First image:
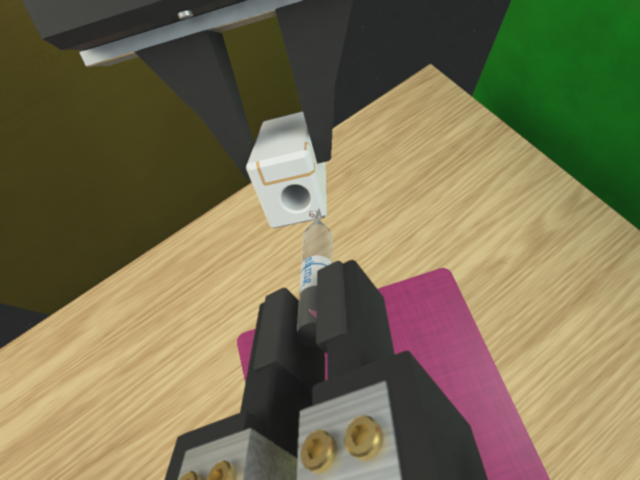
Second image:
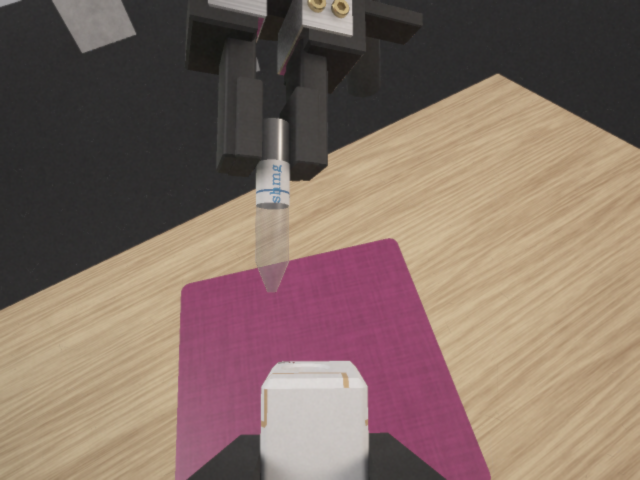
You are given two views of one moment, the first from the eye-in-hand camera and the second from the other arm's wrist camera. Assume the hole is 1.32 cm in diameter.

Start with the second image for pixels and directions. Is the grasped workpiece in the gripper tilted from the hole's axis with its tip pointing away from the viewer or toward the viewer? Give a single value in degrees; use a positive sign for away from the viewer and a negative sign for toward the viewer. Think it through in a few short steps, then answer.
If it were straight, the grasped workpiece would be seen about 91° from end-on
It's seen about 91° from end-on
Its back end leans 91 - 91 = 0°
Answer: 0
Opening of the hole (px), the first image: (295, 198)
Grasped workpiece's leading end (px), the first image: (317, 221)
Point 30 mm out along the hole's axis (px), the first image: (291, 239)
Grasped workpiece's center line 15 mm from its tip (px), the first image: (317, 245)
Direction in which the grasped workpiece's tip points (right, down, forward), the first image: [0.00, -0.59, 0.80]
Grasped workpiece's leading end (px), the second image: (271, 292)
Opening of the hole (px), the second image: (305, 367)
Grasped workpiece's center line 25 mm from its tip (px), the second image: (272, 212)
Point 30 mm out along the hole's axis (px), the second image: (305, 267)
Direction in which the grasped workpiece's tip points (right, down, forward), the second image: [0.01, 0.99, -0.14]
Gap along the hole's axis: 22.4 mm
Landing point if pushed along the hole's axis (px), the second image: (271, 367)
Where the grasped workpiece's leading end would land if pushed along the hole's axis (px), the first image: (318, 193)
